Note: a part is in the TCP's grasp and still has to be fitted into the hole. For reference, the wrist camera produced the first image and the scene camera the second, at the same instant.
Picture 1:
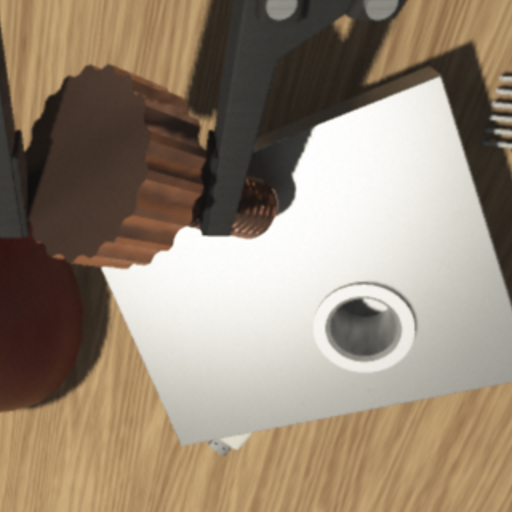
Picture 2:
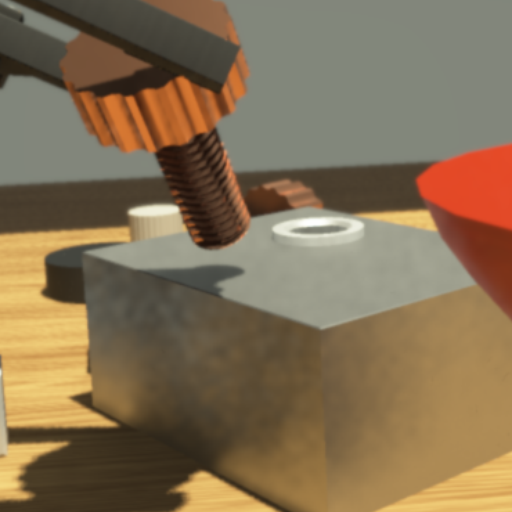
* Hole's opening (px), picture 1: [362, 329]
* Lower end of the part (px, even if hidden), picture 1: [252, 210]
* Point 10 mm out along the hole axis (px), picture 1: [361, 344]
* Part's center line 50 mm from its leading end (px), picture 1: [109, 172]
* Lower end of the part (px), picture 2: [220, 228]
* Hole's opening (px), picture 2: [318, 226]
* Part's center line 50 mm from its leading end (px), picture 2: [156, 70]
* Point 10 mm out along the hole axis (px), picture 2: [316, 191]
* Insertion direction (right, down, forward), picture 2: [0.04, 0.99, 0.14]
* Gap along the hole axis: 8.8 mm
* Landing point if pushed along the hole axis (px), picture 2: [222, 263]
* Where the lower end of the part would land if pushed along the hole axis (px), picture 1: [258, 202]
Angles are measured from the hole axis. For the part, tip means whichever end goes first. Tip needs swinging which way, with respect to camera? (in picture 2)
Toward the camera.
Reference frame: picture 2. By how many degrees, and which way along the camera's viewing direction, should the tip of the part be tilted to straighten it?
32° toward the camera
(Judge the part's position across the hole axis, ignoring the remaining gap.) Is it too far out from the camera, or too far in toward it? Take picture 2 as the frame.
Too far in toward the camera, 36.7 mm.
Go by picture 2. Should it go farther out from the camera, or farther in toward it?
Farther out from the camera, 36.7 mm.
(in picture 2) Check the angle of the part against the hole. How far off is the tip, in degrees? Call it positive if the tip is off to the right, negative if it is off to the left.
+13°
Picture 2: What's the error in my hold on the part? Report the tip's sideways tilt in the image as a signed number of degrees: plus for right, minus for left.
13°
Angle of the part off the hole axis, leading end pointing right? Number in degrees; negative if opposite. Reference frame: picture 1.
30
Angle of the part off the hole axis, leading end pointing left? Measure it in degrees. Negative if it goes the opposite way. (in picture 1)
-30
